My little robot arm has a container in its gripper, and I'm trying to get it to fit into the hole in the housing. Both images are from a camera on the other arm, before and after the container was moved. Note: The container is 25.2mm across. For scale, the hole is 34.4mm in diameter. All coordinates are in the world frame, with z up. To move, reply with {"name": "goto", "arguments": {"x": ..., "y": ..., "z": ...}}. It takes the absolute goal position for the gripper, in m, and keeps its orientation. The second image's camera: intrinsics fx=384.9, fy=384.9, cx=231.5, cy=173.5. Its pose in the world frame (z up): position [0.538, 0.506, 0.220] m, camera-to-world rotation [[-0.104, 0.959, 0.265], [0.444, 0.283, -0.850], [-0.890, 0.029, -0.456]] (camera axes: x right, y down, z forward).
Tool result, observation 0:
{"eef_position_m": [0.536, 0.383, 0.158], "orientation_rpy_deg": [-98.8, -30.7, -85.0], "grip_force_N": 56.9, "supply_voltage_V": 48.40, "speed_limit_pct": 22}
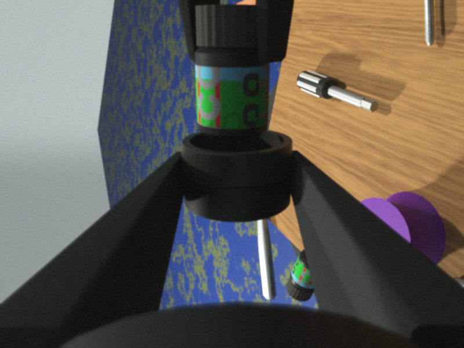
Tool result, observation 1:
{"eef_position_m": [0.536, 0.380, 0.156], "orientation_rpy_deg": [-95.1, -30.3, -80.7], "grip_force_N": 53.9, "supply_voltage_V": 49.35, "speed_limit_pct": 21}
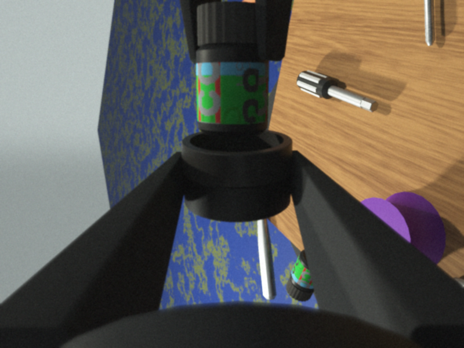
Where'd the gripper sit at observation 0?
[0.536, 0.383, 0.158]

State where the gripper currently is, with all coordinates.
[0.536, 0.380, 0.156]

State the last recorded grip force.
53.9 N
